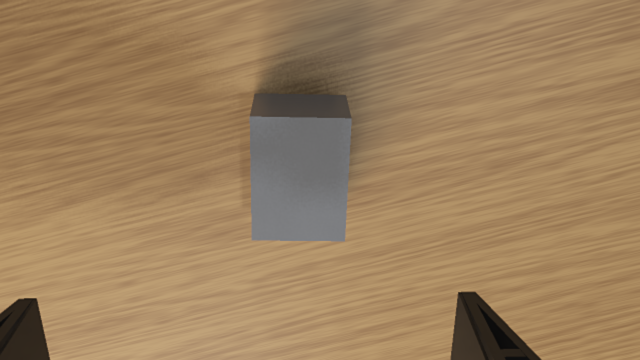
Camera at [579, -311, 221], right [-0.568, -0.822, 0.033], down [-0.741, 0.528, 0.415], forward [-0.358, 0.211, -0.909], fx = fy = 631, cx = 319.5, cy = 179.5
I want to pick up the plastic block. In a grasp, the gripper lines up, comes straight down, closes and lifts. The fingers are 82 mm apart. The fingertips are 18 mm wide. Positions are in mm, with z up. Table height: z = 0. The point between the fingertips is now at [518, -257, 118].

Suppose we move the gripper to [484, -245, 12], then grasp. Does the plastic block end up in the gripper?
Yes.
